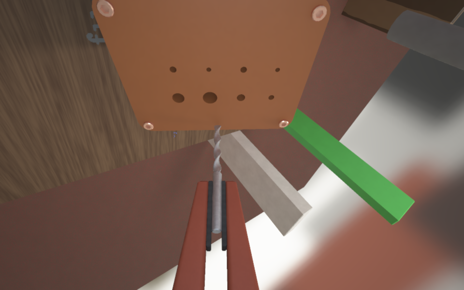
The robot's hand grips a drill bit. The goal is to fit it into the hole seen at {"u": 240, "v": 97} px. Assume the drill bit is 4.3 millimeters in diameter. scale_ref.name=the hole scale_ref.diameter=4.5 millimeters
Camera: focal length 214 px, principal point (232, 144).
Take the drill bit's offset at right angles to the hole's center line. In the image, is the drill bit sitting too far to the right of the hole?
No
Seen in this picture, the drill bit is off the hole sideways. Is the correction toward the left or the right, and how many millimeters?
Toward the right, 14.7 mm
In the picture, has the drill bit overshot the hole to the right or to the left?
It has overshot to the left.
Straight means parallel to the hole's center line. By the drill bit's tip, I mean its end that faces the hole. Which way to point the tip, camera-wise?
Toward the camera.
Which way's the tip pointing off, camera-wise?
Away from the camera.
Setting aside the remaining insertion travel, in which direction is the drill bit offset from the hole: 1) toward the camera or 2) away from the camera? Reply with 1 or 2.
2
